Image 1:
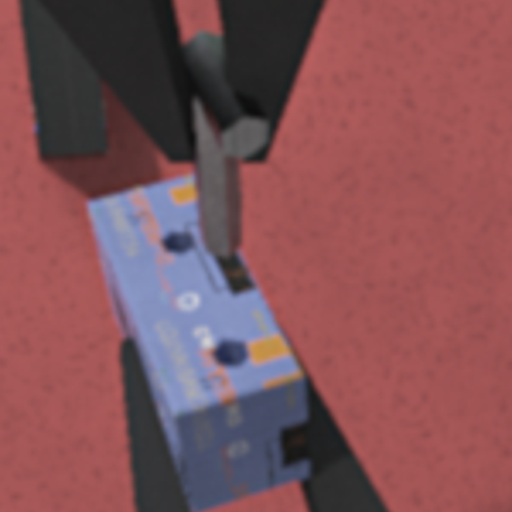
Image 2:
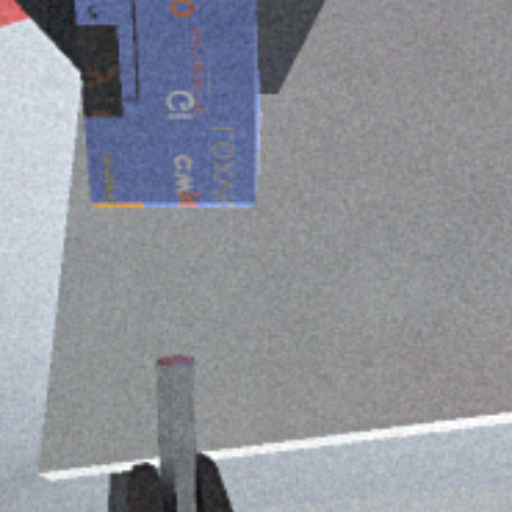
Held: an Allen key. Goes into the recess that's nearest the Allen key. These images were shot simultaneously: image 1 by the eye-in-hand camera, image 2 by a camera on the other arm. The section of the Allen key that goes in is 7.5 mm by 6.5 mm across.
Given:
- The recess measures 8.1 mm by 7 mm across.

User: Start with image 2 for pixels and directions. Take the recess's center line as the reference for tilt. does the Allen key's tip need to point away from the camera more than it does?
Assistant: no

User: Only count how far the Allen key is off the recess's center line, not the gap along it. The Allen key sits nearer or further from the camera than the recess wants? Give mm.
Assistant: Nearer, 2.8 mm.

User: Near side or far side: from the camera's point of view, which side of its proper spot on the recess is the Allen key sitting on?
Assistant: Near side
